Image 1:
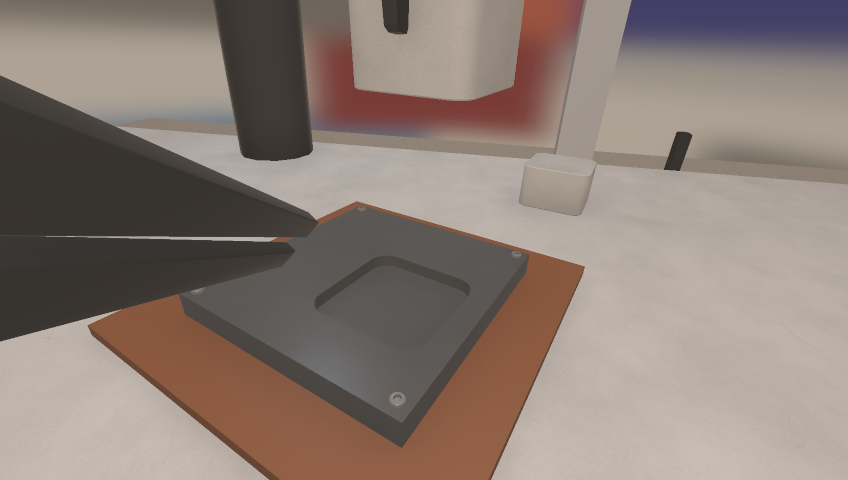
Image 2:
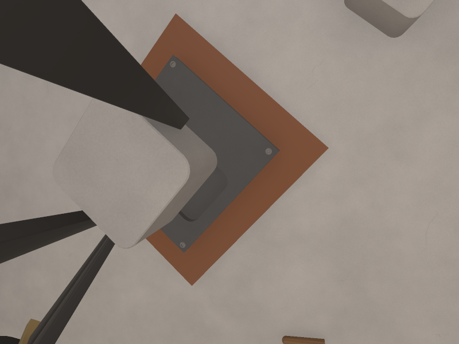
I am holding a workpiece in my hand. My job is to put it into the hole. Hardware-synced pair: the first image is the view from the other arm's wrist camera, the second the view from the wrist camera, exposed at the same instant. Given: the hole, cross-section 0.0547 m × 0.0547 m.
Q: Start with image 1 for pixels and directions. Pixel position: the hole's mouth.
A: (395, 294)
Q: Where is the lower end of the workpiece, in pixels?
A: (436, 86)
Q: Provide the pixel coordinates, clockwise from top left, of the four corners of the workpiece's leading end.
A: (348, 88), (416, 76), (516, 85), (466, 102)
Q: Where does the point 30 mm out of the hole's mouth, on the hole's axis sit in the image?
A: (395, 233)
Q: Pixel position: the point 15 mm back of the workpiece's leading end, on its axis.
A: (438, 44)
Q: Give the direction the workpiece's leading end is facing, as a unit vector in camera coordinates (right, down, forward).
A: [-0.02, 0.87, 0.50]
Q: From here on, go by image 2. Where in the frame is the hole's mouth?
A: (188, 181)
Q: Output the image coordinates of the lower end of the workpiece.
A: (158, 162)
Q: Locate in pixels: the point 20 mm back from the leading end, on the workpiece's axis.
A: (134, 167)
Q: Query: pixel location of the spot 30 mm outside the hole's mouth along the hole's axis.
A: (172, 187)
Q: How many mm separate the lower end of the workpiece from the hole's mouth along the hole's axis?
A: 83.0 mm
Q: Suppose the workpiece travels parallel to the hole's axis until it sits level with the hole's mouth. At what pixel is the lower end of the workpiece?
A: (209, 154)
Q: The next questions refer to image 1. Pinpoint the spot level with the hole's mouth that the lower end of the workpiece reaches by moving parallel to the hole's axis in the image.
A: (428, 264)
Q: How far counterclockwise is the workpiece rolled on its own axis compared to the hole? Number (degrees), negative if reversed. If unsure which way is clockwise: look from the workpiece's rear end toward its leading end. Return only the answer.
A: 1
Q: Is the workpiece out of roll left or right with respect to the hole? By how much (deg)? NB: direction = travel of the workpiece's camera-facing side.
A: 1° right
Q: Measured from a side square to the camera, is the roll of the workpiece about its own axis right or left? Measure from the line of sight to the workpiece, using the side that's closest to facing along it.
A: left
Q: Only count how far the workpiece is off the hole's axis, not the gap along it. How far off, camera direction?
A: 26.1 mm too far from the camera.
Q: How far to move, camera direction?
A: 26.1 mm toward the camera.
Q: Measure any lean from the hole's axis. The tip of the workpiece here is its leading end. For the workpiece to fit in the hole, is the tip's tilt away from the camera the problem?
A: Yes
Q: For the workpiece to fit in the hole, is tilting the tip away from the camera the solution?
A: No
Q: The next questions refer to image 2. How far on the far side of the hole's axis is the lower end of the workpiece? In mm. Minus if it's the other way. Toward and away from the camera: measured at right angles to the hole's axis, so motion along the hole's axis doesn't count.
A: -24.9
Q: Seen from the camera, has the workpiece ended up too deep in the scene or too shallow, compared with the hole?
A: Too shallow
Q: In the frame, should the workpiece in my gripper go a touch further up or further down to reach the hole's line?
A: down
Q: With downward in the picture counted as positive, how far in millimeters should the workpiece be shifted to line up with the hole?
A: +16.9 mm
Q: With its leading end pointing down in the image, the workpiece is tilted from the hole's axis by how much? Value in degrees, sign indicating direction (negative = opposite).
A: -1
